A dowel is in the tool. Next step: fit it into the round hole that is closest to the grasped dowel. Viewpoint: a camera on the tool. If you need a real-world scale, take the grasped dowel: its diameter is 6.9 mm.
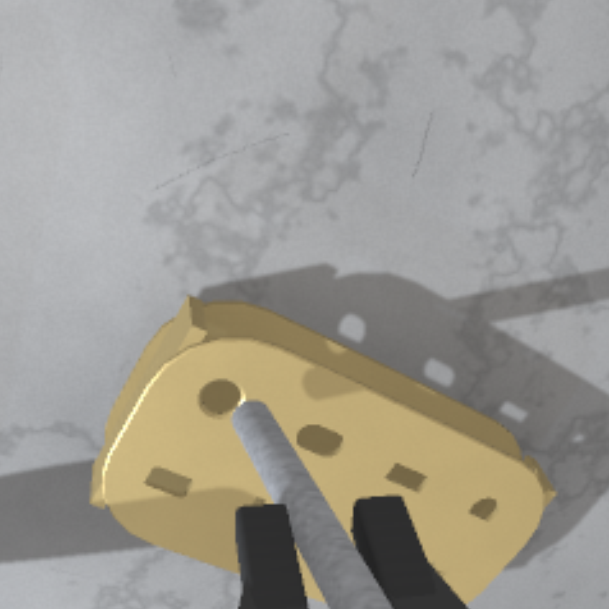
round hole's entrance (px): (221, 399)
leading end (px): (250, 417)
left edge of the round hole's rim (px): (201, 402)
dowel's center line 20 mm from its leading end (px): (286, 478)
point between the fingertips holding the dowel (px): (319, 517)
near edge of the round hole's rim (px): (218, 382)
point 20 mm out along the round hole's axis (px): (231, 465)
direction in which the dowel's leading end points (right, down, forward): [-0.17, -0.46, 0.87]
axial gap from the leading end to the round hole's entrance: 0.0068 m
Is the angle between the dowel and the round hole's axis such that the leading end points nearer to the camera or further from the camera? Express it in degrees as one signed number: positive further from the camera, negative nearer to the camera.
3
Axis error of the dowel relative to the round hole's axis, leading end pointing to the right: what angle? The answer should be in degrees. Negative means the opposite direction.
-10
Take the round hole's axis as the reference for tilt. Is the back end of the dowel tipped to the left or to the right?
right
